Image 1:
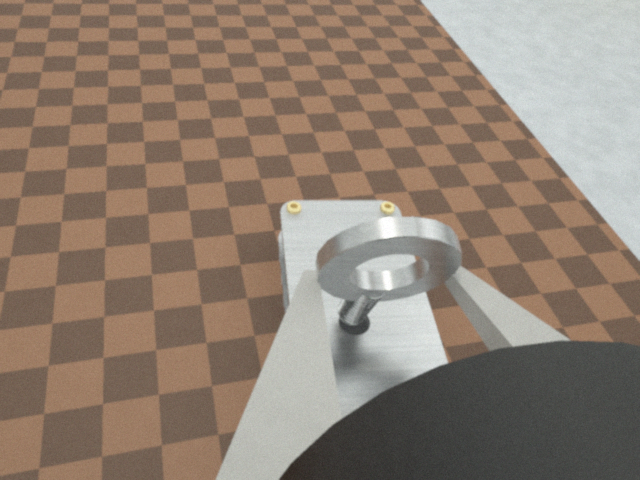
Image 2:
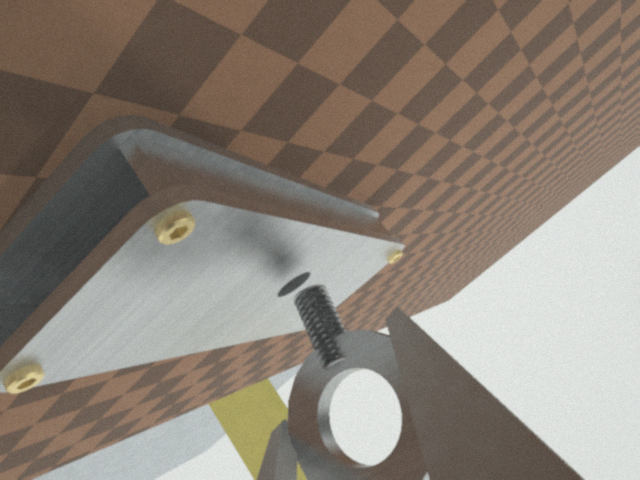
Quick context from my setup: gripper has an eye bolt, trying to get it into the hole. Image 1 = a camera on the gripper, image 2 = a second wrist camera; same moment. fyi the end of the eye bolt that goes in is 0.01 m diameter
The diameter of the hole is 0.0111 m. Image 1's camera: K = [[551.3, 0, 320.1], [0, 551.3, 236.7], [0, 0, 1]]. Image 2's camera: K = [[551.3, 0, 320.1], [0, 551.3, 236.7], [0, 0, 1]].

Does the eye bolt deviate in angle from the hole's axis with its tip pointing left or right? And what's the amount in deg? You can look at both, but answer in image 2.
11° right
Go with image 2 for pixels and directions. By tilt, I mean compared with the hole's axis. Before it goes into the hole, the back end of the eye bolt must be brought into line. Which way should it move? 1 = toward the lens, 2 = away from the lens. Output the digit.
2
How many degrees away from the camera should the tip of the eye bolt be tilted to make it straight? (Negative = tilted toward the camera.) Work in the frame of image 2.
-10°
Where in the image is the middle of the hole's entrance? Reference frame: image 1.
(354, 321)
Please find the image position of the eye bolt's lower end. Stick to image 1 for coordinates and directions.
(350, 311)
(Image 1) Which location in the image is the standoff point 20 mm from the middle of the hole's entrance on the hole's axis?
(364, 285)
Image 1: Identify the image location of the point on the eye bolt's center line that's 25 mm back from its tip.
(375, 279)
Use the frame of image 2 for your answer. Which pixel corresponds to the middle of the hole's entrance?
(294, 284)
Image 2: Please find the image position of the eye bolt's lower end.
(309, 293)
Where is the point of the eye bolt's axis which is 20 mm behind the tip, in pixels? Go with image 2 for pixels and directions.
(338, 359)
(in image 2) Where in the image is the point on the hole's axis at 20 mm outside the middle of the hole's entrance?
(336, 344)
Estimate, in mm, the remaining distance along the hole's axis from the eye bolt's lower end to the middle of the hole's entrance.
4.5 mm
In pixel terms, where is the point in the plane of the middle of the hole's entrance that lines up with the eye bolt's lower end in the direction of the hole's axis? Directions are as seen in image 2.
(300, 280)
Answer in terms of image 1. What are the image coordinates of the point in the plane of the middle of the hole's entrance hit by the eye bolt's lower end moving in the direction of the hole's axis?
(348, 319)
